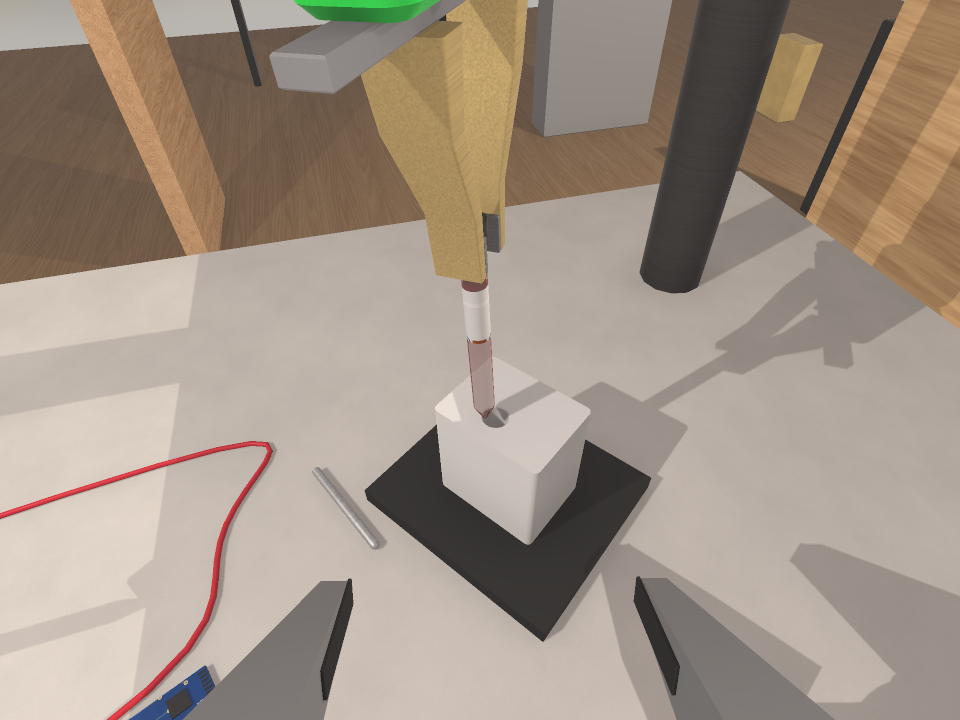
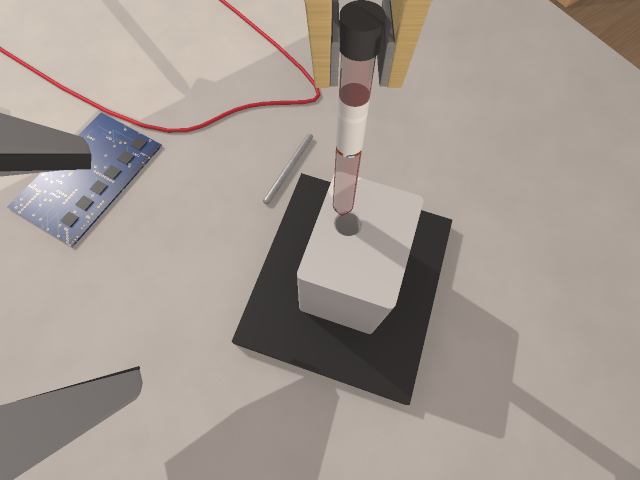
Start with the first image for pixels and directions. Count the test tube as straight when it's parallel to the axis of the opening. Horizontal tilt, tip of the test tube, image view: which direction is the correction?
Left

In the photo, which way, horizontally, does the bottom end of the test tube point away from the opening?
Right

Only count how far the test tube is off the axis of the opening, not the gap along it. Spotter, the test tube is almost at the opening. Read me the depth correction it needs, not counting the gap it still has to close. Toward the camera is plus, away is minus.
-1.4 mm

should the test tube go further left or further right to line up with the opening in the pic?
further right
